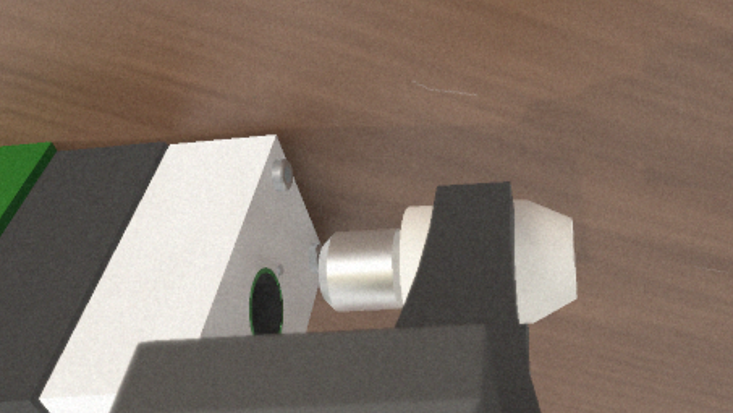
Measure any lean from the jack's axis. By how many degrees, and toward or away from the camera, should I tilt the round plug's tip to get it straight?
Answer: 2.7 degrees, away from the camera.

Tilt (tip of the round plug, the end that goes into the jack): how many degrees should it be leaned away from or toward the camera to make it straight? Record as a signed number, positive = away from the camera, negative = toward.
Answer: 2.7°

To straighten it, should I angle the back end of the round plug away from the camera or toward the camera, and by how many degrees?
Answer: Toward the camera, 2.7 degrees

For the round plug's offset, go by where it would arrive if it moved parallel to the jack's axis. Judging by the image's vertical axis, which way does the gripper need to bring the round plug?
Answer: Down

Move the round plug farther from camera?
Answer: Yes
